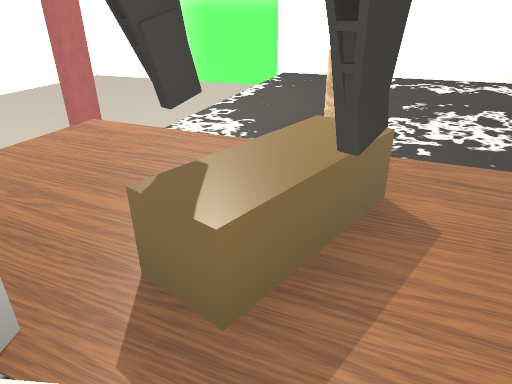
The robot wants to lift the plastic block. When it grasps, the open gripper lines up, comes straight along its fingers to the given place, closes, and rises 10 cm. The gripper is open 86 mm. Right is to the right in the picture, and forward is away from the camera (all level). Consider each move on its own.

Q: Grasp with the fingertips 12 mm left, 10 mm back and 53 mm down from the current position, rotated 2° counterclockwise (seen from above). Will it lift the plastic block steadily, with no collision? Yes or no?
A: Yes

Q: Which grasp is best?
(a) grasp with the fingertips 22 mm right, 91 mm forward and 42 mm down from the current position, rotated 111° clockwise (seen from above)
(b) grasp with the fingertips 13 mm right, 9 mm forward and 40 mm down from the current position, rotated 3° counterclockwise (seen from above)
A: (b)

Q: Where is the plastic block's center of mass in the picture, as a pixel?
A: (283, 192)

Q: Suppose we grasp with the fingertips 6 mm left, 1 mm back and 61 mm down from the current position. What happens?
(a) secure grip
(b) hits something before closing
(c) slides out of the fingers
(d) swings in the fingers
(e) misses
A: a

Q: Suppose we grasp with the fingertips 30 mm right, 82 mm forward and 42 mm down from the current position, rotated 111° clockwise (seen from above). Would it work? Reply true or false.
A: false

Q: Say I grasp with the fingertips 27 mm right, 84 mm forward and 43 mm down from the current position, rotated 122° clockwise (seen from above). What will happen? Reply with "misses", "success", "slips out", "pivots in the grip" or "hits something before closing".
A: slips out

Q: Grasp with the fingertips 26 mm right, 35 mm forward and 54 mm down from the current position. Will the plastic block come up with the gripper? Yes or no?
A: Yes

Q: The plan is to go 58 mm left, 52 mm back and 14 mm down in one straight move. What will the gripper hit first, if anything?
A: Nothing

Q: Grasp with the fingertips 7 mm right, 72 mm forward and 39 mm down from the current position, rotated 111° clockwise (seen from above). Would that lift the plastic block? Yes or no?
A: No

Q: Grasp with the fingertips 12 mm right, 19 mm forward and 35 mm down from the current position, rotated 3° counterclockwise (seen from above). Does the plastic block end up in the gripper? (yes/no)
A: yes

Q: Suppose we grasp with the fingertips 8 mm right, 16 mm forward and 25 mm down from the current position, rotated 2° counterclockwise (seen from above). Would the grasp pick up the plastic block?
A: Yes.

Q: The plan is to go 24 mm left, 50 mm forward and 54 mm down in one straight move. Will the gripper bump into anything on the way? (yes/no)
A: yes
